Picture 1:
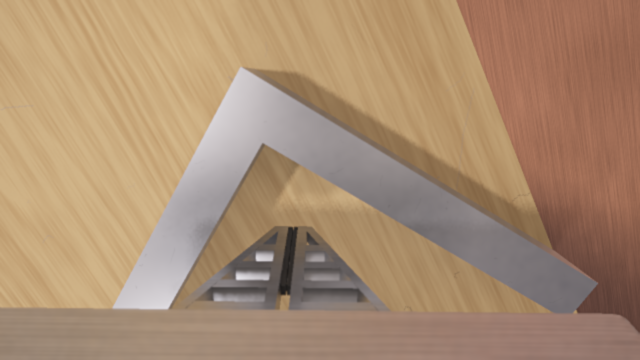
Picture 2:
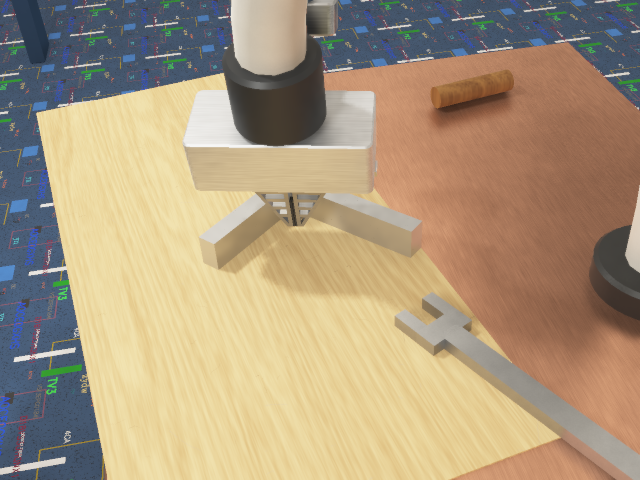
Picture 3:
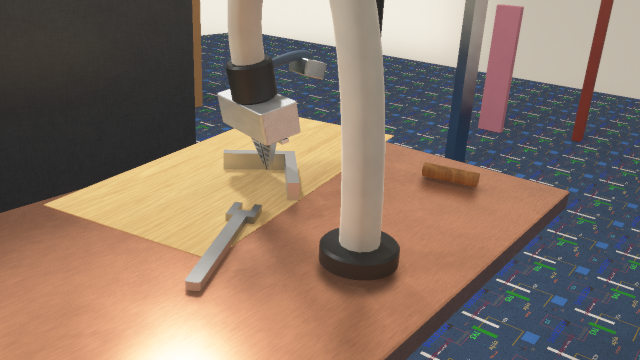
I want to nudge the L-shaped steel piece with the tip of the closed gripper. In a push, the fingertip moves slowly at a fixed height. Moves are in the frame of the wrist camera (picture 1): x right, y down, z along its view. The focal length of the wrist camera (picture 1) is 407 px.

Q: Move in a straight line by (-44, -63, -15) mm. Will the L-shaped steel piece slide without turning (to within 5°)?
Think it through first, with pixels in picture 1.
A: The push goes from (293, 231) to (152, 39).
In picture 1, it goes mostly up.
The center of mass is at (313, 211).
The push's line passes left of the center of mass.
Pushing up, left of the center of mass, turns it clockwise.
Answer: No.
